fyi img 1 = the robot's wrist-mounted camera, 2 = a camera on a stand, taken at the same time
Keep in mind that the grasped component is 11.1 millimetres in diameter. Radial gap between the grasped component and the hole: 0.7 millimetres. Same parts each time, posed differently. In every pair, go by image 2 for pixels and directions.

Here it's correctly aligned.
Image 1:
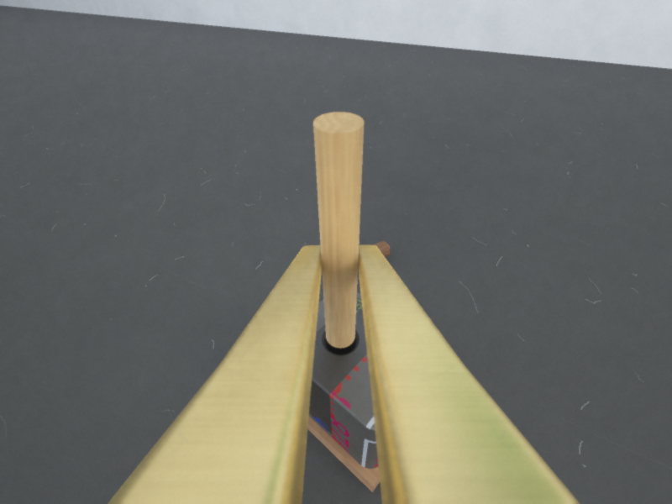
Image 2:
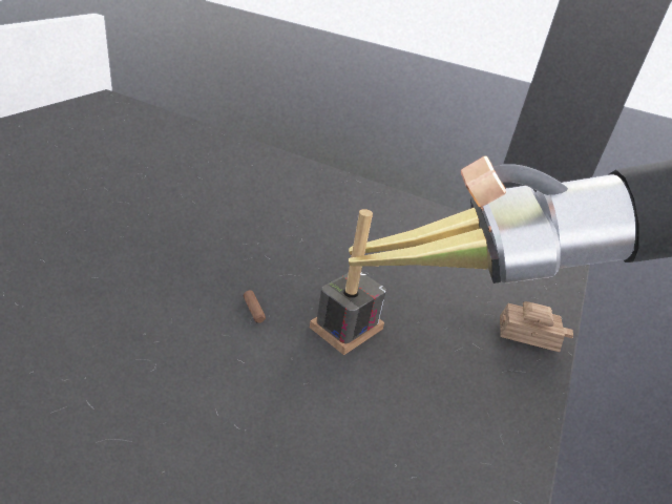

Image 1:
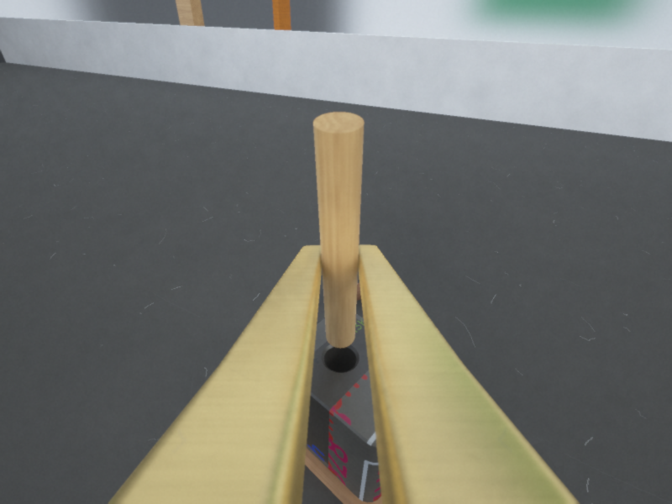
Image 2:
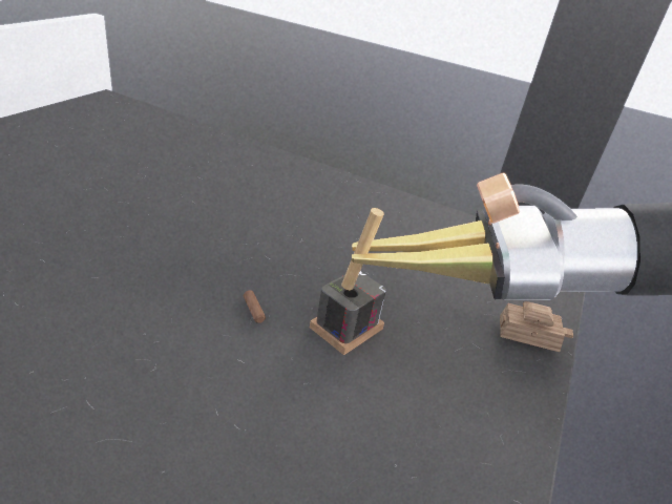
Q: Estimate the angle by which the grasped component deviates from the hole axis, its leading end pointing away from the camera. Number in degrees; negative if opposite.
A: 1
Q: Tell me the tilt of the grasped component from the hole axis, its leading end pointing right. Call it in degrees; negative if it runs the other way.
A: -9
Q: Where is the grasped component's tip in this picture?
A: (347, 285)
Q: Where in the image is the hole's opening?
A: (350, 292)
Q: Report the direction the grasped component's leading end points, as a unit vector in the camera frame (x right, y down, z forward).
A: [-0.28, 0.77, 0.58]
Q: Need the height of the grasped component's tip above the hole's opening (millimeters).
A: 7.5 mm

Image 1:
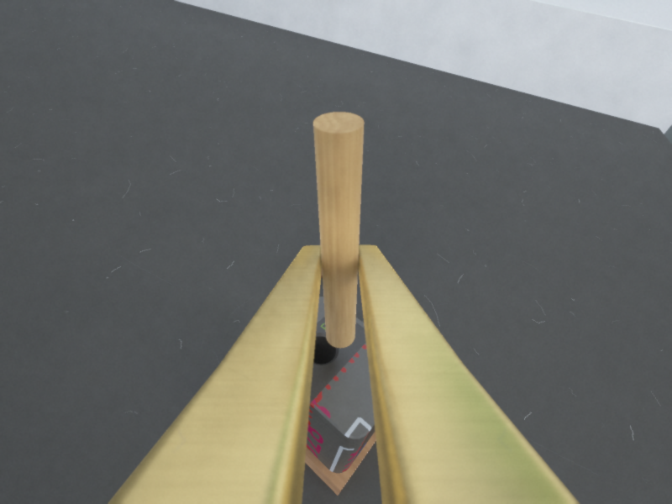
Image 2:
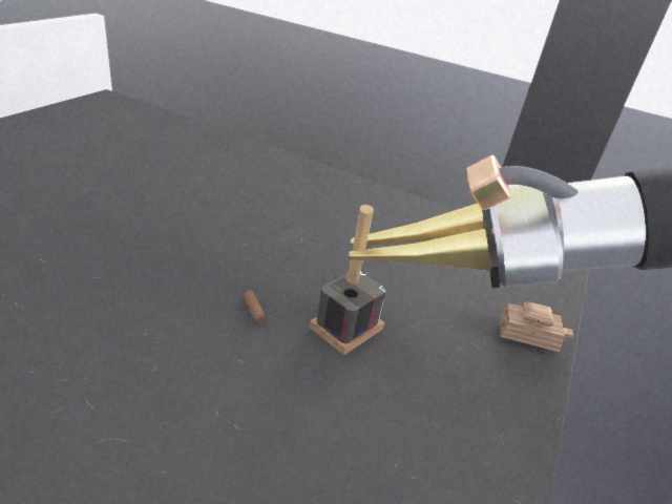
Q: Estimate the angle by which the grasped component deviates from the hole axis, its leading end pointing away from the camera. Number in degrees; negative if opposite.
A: 9
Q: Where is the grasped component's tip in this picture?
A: (352, 279)
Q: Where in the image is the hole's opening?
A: (350, 292)
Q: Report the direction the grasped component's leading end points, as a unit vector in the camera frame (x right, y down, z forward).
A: [-0.11, 0.73, 0.68]
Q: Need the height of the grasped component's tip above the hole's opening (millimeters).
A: 10.4 mm
